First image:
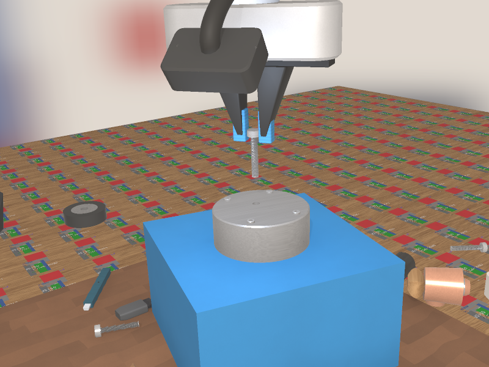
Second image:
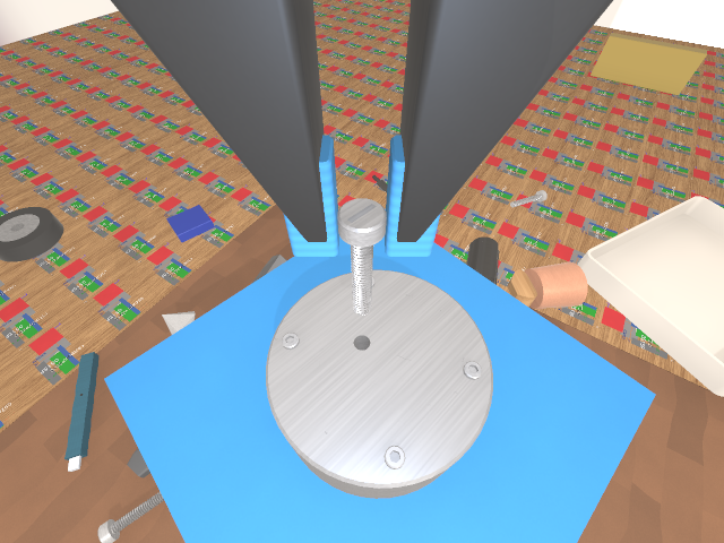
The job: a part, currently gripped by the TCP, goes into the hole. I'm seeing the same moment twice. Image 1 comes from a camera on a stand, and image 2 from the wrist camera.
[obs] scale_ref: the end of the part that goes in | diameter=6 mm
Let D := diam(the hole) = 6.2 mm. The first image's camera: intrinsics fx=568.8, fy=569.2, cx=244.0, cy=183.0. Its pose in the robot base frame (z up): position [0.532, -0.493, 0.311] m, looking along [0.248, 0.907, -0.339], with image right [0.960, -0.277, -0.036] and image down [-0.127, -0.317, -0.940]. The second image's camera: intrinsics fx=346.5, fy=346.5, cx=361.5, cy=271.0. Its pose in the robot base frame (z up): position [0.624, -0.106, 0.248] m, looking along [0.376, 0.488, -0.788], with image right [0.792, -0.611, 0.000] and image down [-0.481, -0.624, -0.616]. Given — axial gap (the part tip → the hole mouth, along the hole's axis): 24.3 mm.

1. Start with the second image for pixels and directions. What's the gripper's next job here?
It's lined up and straight, so slide it straight in.

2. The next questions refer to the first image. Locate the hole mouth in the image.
(256, 203)

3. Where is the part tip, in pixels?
(255, 176)

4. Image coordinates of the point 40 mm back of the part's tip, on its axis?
(253, 130)

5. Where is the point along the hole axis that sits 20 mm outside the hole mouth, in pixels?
(255, 181)

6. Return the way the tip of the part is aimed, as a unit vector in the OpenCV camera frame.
[0.04, 0.94, 0.34]

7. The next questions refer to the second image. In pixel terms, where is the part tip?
(361, 308)

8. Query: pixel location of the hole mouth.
(361, 342)

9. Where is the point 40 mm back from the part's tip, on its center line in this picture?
(361, 215)

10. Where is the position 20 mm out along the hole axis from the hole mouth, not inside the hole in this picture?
(361, 315)

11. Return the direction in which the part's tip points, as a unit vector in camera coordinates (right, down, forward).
[0.00, 0.62, 0.79]

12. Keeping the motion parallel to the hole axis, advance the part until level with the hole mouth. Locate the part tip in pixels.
(361, 342)

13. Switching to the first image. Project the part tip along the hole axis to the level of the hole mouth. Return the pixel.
(256, 203)
